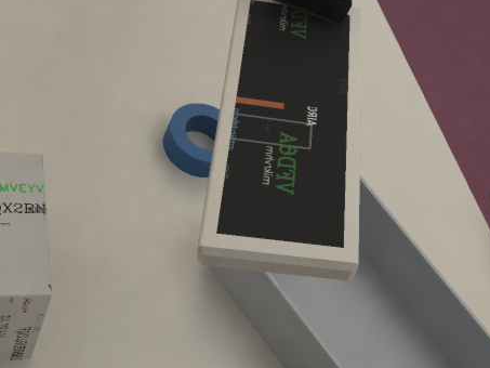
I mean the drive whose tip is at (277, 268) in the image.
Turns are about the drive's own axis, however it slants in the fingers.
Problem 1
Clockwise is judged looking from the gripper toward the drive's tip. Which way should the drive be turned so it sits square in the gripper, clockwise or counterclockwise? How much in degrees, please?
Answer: 16 degrees counterclockwise
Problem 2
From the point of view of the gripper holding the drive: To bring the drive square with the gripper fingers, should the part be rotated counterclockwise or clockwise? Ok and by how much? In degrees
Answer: 16 degrees counterclockwise
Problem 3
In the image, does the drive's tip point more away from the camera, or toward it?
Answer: Toward
